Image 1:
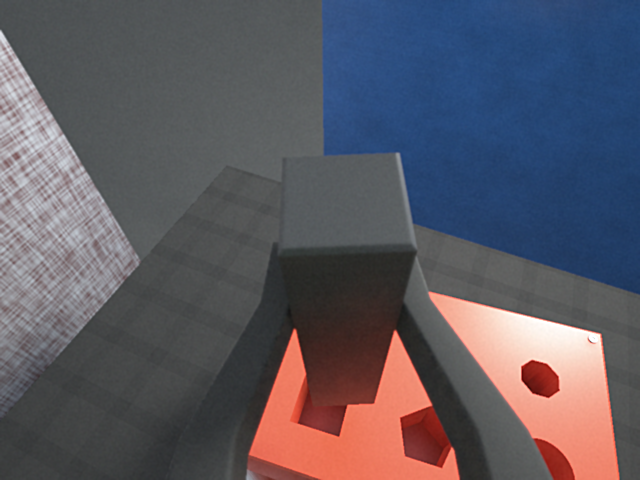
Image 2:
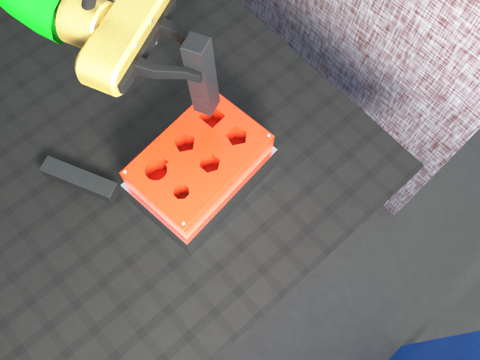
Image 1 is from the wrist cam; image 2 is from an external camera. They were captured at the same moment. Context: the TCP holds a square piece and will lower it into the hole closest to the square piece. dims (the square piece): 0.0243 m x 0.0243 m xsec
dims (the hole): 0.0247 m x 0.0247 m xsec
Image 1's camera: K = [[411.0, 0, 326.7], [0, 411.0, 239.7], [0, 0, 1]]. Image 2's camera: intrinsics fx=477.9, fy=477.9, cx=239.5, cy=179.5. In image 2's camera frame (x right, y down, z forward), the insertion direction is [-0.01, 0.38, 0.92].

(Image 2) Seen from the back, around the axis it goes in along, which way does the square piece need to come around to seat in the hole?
Clockwise
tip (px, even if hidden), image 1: (342, 375)
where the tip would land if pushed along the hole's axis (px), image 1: (339, 404)
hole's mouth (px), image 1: (321, 403)
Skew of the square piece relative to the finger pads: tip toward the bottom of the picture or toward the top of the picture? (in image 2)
down
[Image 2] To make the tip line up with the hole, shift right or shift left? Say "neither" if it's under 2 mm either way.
right
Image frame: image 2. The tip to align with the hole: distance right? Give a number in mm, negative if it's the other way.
4.8
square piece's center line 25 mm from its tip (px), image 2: (204, 93)
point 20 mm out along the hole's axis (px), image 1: (321, 389)
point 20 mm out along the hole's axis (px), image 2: (211, 108)
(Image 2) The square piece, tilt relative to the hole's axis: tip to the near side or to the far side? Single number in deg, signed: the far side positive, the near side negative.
-3
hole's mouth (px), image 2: (211, 116)
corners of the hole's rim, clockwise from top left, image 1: (305, 372), (352, 386), (339, 437), (289, 421)
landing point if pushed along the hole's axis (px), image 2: (208, 121)
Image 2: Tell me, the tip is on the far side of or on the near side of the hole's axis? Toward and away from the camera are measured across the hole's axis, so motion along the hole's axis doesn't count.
near side
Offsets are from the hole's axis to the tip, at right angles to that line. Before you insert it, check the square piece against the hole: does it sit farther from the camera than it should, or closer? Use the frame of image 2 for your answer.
Closer
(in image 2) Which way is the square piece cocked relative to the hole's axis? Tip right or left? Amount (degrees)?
right, 3 degrees
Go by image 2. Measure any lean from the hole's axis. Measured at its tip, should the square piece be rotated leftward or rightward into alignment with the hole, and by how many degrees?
Leftward, 3°
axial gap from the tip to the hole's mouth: 38.6 mm
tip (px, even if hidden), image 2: (207, 106)
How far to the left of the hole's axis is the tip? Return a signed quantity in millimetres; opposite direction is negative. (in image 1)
-8.8
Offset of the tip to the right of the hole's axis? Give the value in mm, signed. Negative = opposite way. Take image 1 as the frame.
8.8
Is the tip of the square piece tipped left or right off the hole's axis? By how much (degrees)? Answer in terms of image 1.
right, 1 degree
